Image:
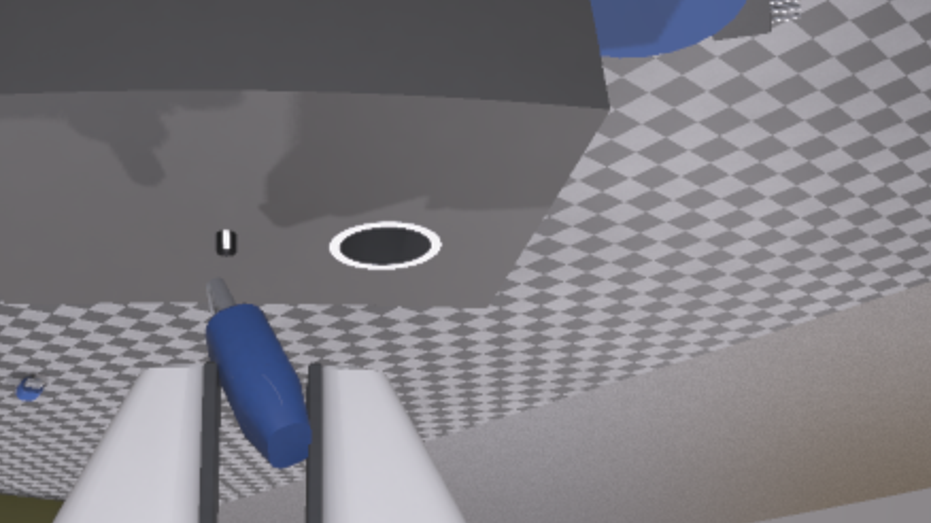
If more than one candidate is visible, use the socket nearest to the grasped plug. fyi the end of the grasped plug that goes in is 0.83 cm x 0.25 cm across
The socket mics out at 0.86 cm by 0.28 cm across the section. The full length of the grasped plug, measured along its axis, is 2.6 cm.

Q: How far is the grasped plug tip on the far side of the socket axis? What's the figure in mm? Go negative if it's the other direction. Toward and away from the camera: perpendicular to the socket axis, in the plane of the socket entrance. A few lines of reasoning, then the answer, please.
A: Tip at (217, 300), socket at (226, 243)
Gap along the axis ≈ 10.5 mm
Pushed straight in, it lands at (218, 227)
Its miss has a component of 16.5 px to the near side
Scale that way ≈ 3.17 px/mm
Offset = 16.5 / 3.17 = 5.2 mm
So: -5.2

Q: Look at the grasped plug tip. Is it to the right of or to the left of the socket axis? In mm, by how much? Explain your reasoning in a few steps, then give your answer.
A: Tip at (217, 300), socket at (226, 243)
Gap along the axis ≈ 10.5 mm
Pushed straight in, it lands at (218, 227)
Its miss has a component of 7.7 px left
Scale that way ≈ 7.41 px/mm
Offset = 7.7 / 7.41 = 1.0 mm
So: 1.0 mm left

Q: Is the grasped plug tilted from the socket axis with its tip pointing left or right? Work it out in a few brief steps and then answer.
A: Tip at (217, 300)
20 mm back along its center line: (272, 410)
If it were straight, that would be at (215, 451)
The difference has a component of 54.9 px right
At about 8.33 px/mm, that's 54.9 / 8.33 = 6.6 mm
Its tail end leans asin(6.6 / 20) = 19° that way, so its tip points left
So: Left

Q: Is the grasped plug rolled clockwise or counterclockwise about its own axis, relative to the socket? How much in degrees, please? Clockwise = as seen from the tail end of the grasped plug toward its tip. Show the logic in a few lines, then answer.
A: Across its tip, its midline runs from (208, 303) to (226, 297)
Matched to the socket, that would run from (208, 302) to (226, 297)
So it's rolled about 2° counterclockwise
So: 2° counterclockwise

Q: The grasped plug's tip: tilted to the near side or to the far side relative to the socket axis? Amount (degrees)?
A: 26° to the far side
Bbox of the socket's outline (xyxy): [215, 230, 236, 256]
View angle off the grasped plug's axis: 46°
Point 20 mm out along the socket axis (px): (224, 382)
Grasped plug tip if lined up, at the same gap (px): (225, 314)
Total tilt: 32°
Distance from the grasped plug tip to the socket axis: 5.3 mm
